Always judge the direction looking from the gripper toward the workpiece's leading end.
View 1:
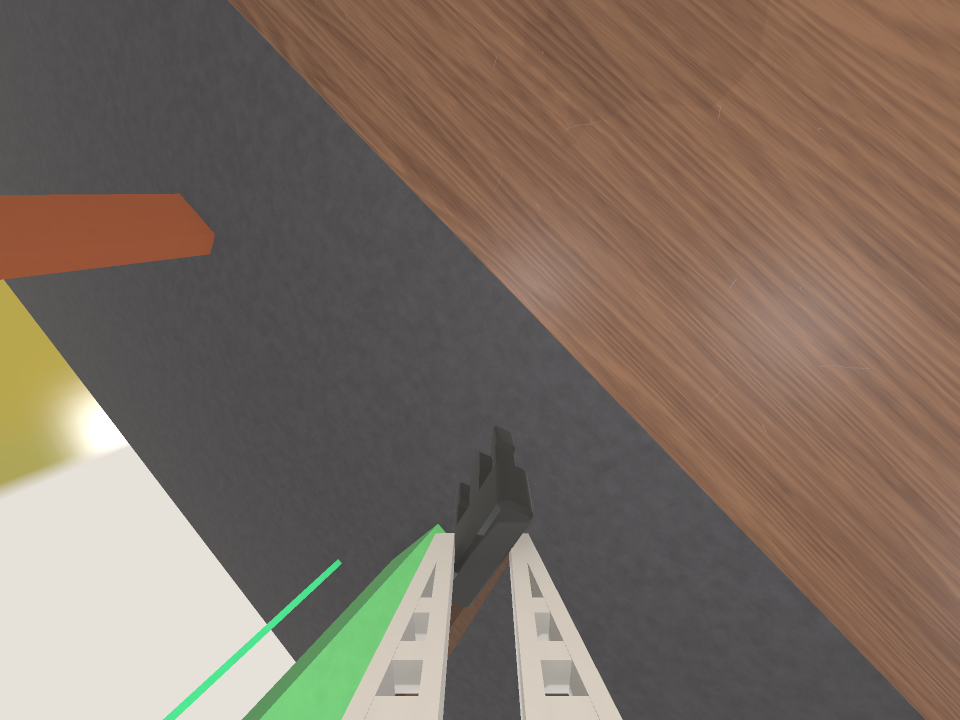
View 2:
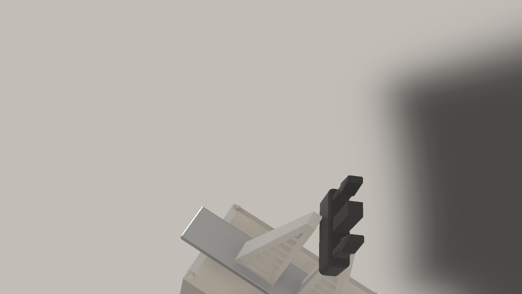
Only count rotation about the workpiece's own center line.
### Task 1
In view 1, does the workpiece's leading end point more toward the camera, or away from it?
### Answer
away
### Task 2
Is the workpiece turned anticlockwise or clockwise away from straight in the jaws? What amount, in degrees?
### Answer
28° clockwise
